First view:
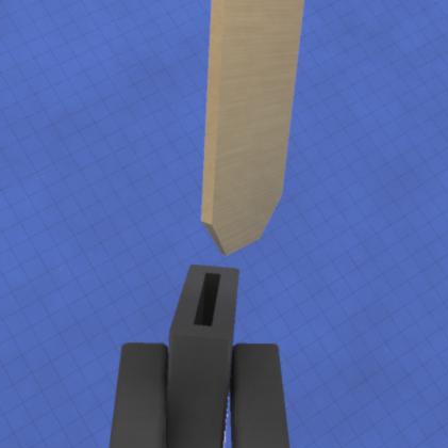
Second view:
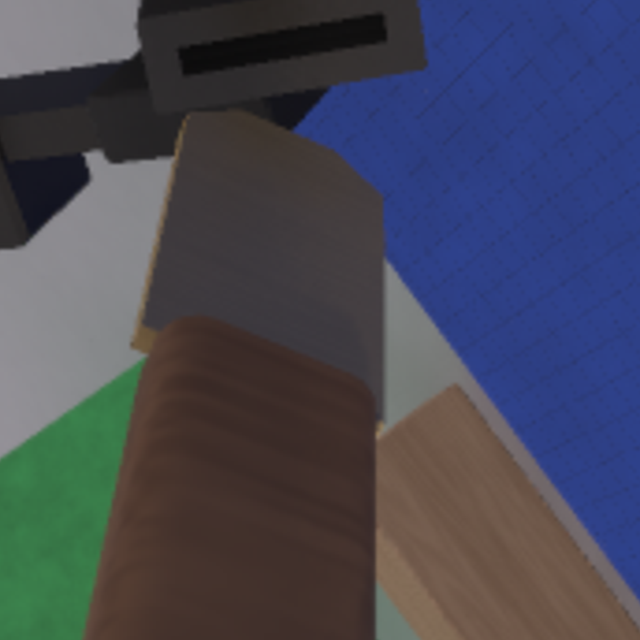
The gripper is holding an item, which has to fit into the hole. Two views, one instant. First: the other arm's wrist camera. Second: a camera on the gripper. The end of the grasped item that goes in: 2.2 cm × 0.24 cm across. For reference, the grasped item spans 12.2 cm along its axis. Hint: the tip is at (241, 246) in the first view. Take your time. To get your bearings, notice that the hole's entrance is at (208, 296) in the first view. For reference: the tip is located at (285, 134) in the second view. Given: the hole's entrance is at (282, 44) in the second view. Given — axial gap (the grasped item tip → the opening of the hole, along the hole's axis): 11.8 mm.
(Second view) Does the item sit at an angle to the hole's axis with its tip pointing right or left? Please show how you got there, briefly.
Tip at (285, 134)
50 mm back along its center line: (261, 365)
If it were straight, that would be at (294, 360)
The difference has a component of 33.4 px left
At about 11.88 px/mm, that's 33.4 / 11.88 = 2.8 mm
Its tail end leans asin(2.8 / 50) = 3° that way, so its tip points right
So: right

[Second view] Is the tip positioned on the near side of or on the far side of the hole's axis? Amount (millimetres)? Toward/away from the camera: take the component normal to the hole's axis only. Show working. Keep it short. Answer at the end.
The second view: tip at (285, 134), hole at (282, 44)
The first view: tip at (241, 246), hole at (208, 296)
Let g be the gap along the axis, d the offset away from the second view's camera, and s the offset to the right in the second view
s ≈ 0.0 mm
In the second view it looks 9.4 mm out along the axis: 0.33 g + 0.94 d = 9.4
In the first view it looks 10.0 mm out along the axis: 0.89 g - 0.09 d + 0.45 s = 10.0
Solving: g = 11.8 mm, d = 5.8 mm
So: far side, 5.8 mm

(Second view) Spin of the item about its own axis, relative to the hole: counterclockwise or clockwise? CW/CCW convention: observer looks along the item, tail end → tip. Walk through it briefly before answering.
Across its tip, its midline runs from (239, 114) to (331, 154)
Matched to the hole, that would run from (236, 141) to (335, 127)
So it's rolled about 34° clockwise
So: clockwise

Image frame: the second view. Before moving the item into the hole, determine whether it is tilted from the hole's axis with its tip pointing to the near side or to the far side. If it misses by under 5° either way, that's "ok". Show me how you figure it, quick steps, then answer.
Tip at (285, 134)
50 mm back along its center line: (261, 365)
If it were straight, that would be at (294, 360)
The difference has a component of 3.3 px to the far side
At about 10.41 px/mm, that's 3.3 / 10.41 = 0.3 mm
Its tail end leans asin(0.3 / 50) = 0° that way
So: ok
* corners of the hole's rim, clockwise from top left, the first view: (205, 272), (221, 274), (211, 326), (193, 324)
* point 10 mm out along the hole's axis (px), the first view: (211, 250)
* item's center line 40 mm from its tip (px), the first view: (260, 17)
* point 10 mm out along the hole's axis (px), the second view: (283, 77)
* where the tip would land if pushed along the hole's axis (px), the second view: (284, 94)
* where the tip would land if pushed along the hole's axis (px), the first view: (236, 301)
